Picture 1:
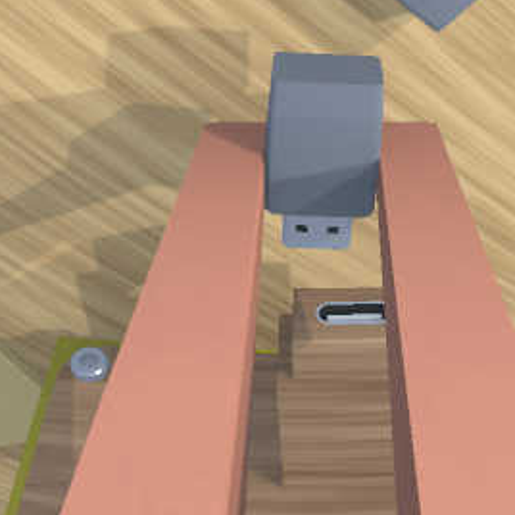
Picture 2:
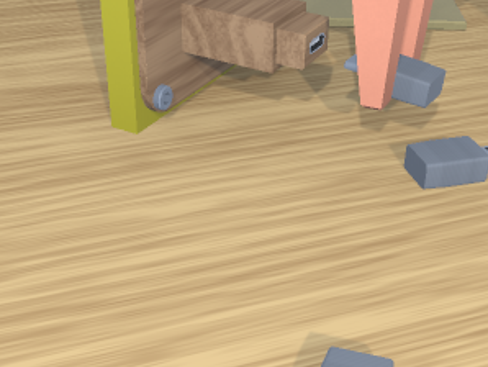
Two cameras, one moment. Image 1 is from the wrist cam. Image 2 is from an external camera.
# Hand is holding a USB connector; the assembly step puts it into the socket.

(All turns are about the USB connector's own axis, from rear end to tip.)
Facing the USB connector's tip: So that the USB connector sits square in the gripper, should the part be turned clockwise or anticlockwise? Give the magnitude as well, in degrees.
0°
